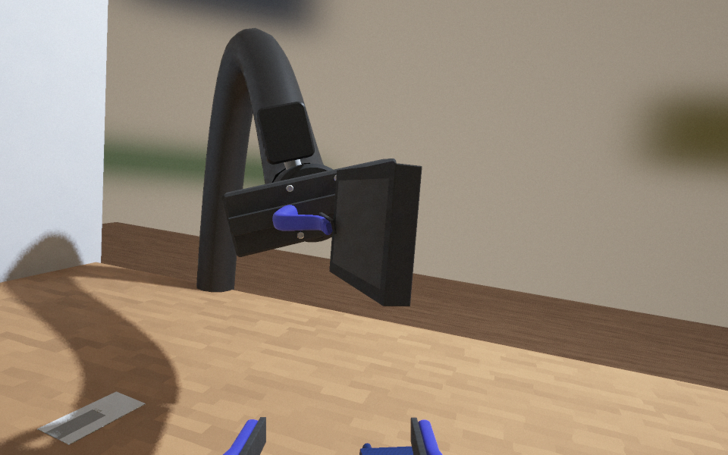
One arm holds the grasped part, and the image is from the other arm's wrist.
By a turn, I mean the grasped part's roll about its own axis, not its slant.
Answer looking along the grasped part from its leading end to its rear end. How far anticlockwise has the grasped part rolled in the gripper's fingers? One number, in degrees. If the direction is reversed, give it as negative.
-17
